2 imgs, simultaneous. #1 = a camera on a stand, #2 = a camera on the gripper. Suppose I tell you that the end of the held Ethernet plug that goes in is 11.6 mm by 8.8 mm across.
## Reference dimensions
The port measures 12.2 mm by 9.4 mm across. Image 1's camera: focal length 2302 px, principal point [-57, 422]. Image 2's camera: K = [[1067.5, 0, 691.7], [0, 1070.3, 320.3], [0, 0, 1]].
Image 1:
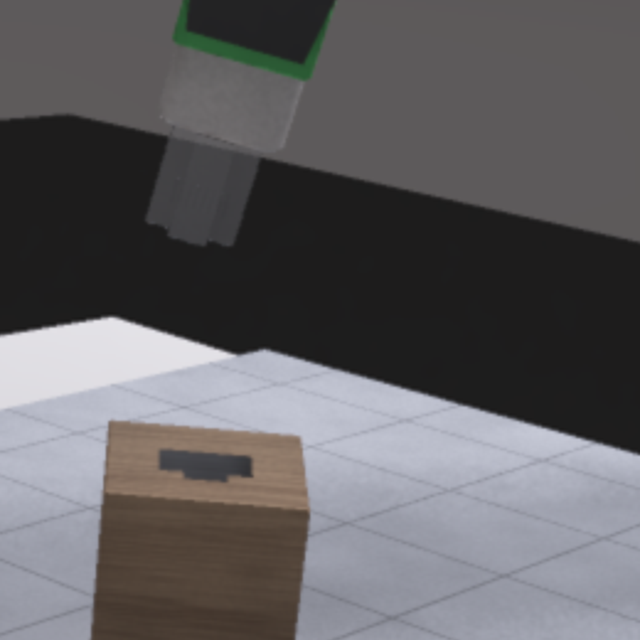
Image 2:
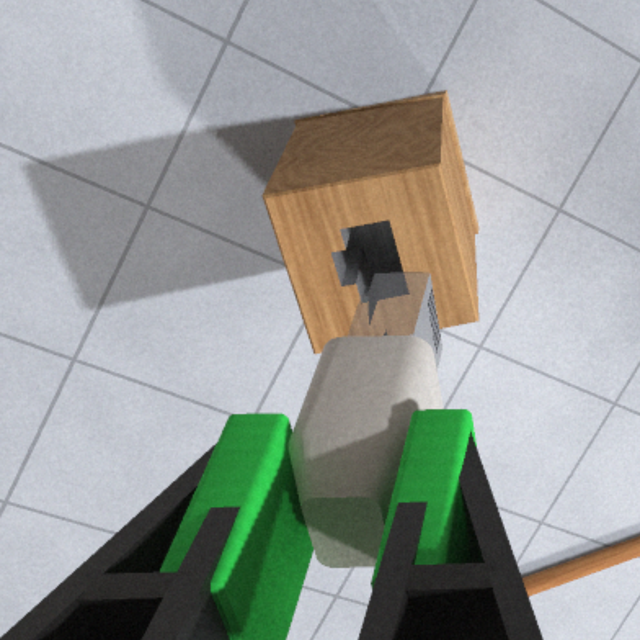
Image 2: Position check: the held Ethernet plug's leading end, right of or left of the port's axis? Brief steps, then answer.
Leading end at [409, 310], port at [375, 262]
Gap along the axis ≈ 30.1 mm
Pushed straight in, it lands at [417, 225]
Its miss has a component of 36.7 px right
Scale that way ≈ 6.97 px/mm
Offset = 36.7 / 6.97 = 5.3 mm
Final answer: Right

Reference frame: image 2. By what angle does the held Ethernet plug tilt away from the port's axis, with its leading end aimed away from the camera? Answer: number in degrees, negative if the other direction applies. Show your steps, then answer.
If it were straight, the held Ethernet plug would be seen about 25° from end-on
It's seen about 38° from end-on
Its rear end leans 38 - 25 = 13° away from the camera, so its leading end points toward the camera
Final answer: -13

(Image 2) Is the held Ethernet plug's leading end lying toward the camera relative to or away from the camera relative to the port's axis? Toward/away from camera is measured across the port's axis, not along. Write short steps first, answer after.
Image 2: leading end at [409, 310], port at [375, 262]
Image 1: leading end at [191, 224], port at [205, 463]
Let g be the gap along the axis, d the offset away from image 2's camera, and s the offset to the right in image 2
s ≈ 5.3 mm
In image 2 it looks 5.1 mm out along the axis: 0.38 g + 0.92 d - 0.04 s = 5.1
In image 1 it looks 30.5 mm out along the axis: 0.92 g - 0.12 d + 0.37 s = 30.5
Solving: g = 30.1 mm, d = -6.7 mm
Final answer: Toward

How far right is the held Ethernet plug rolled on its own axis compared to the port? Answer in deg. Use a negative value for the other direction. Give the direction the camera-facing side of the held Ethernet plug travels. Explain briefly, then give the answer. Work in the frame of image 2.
Across its leading end, its midline runs from [374, 311] to [445, 309]
Matched to the port, that would run from [374, 314] to [445, 306]
So it's rolled about 6° right
Final answer: 6

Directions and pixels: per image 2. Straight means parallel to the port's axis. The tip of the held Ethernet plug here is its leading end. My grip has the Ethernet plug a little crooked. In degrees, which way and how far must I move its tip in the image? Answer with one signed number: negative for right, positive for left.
6°

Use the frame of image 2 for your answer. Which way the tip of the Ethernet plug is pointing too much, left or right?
It points too much to the right.
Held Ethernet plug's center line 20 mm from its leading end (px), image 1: [234, 85]
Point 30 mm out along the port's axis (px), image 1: [227, 244]
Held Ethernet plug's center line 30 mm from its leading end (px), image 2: [360, 486]
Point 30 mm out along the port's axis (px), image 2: [359, 353]
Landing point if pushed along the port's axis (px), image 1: [171, 439]
